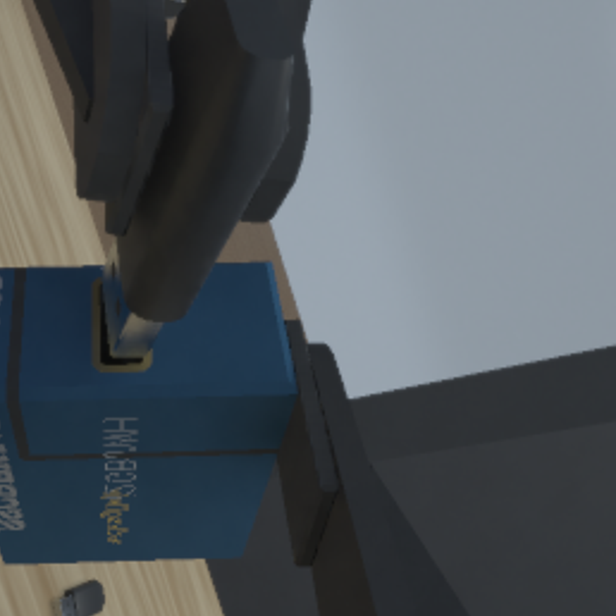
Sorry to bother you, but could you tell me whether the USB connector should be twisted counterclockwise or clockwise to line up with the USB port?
Clockwise

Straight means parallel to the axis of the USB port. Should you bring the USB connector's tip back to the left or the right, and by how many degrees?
The right, 13°

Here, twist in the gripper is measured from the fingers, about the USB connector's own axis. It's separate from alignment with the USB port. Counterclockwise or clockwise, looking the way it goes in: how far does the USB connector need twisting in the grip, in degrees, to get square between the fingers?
clockwise, 5 degrees

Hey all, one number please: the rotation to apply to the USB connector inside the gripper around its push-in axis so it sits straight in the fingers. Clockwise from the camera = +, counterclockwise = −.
5°

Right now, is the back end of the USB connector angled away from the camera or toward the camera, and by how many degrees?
Toward the camera, 3 degrees
